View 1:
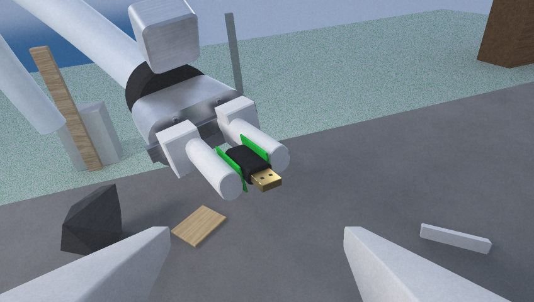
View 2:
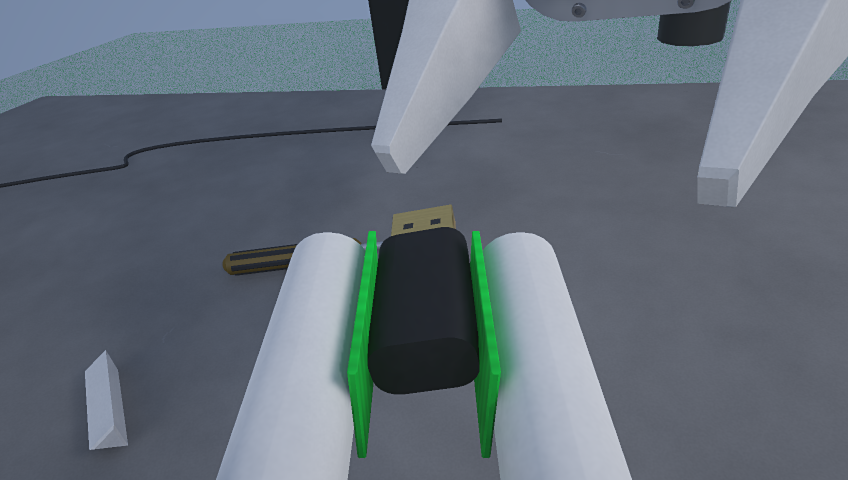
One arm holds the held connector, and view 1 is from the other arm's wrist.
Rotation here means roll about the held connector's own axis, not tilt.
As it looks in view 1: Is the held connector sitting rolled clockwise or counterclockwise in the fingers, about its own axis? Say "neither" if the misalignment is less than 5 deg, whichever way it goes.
Clockwise
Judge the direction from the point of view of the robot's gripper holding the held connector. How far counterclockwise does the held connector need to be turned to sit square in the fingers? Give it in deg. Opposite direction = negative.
-11
